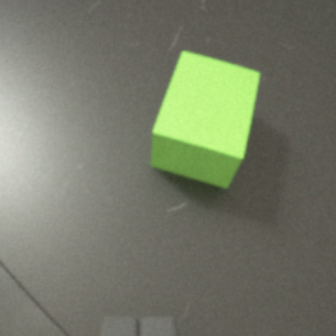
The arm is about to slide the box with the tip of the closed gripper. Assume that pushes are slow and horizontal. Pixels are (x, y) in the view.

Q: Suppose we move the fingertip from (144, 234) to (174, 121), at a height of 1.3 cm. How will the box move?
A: It slides, and turns clockwise by about 25° (seen from above).
